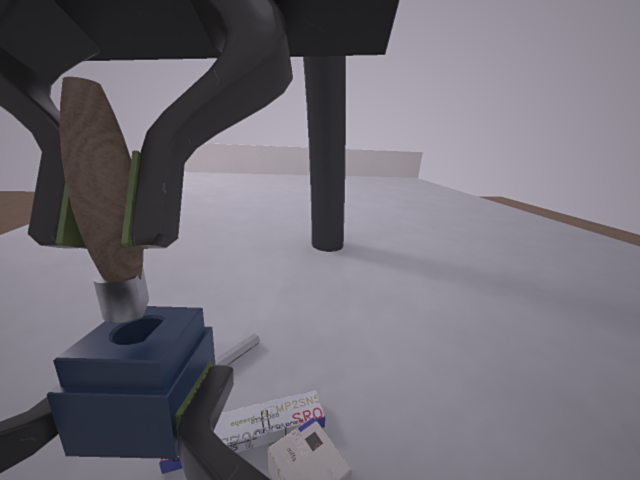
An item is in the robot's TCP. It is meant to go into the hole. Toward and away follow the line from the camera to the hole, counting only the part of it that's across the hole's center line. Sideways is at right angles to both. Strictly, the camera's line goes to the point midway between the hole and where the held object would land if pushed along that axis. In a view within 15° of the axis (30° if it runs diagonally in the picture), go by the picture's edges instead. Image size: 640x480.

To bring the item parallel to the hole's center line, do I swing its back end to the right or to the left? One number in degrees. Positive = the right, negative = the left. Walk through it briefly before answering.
Tip at x=131, y=311
30 mm back along its center line: x=101, y=168
If it were straight, that would be at x=105, y=168
The difference has a component of 5.0 px to the left
At about 6.81 px/mm, that's 5.0 / 6.81 = 0.7 mm
Its back end leans asin(0.7 / 30) = 1° that way, so its tip points to the right
Answer: 1
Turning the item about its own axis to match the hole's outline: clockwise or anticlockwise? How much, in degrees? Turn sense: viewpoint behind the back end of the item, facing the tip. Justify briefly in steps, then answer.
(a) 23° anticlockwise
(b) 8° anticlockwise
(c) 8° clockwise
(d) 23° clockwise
Across its tip, its midline runs from x=111, y=315 to x=151, y=307
Matched to the hole, that would run from x=114, y=311 to x=148, y=311
So it's rolled about 23° anticlockwise
Answer: d
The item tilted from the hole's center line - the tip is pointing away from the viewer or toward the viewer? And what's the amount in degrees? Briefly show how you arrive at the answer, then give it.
If it were straight, the item would be seen about 63° from end-on
It's seen about 66° from end-on
Its back end leans 66 - 63 = 3° away from the viewer, so its tip points toward the viewer
Answer: 3° toward
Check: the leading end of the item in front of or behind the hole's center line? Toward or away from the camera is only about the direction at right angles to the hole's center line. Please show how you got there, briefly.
Tip at x=131, y=311, hole at x=139, y=328
Gap along the axis ≈ 5.7 mm
Pushed straight in, it lands at x=135, y=334
Its miss has a component of 4.1 px toward the viewer
Scale that way ≈ 2.26 px/mm
Offset = 4.1 / 2.26 = 1.8 mm
Answer: In front
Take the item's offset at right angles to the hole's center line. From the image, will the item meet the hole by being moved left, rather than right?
No
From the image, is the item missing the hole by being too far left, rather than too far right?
Yes
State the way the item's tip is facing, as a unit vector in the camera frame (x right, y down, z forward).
[0.01, 0.97, 0.26]
